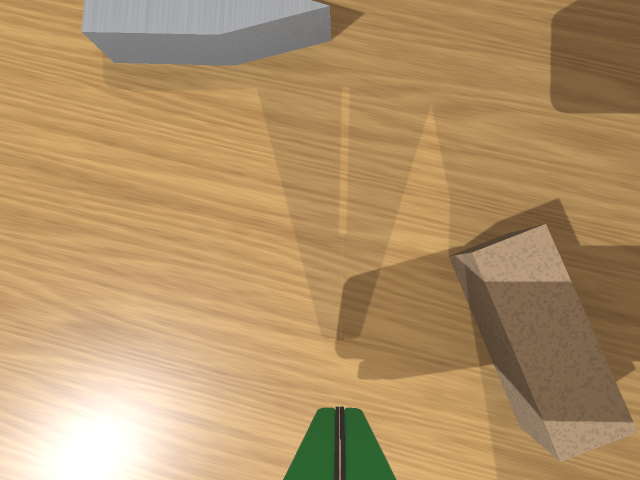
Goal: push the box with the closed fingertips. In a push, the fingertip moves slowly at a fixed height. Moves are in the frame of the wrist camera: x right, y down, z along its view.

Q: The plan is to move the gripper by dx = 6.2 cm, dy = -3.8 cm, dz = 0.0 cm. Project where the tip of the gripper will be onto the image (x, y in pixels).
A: (553, 284)

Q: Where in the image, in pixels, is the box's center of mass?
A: (531, 333)

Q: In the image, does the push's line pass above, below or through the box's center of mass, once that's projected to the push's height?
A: Above it

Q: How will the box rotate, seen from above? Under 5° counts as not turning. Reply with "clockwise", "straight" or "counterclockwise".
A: clockwise
